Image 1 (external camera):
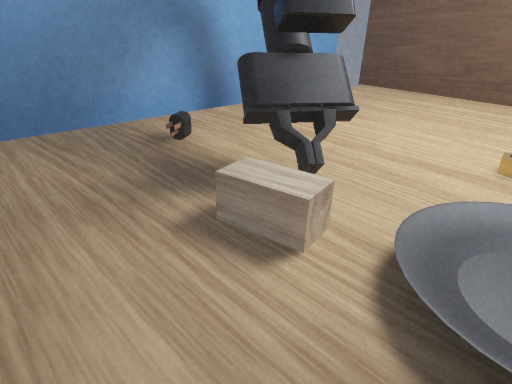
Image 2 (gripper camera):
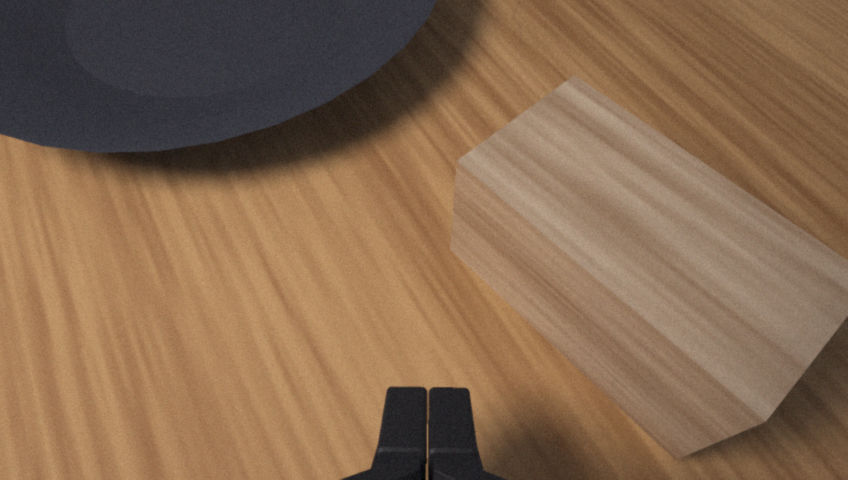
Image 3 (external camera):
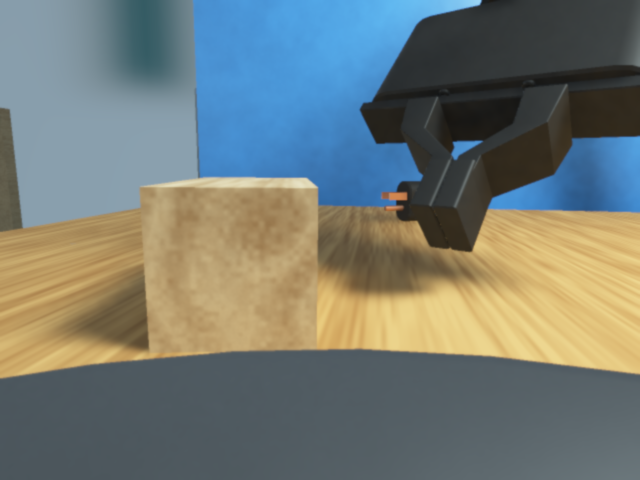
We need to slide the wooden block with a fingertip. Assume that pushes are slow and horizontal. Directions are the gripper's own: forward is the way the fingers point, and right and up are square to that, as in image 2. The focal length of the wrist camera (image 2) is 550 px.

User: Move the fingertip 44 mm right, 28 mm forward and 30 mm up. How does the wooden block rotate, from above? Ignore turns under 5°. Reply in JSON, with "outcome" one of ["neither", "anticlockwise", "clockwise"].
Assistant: {"outcome": "neither"}

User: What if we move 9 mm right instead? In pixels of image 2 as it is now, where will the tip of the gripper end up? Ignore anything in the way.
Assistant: [469, 443]
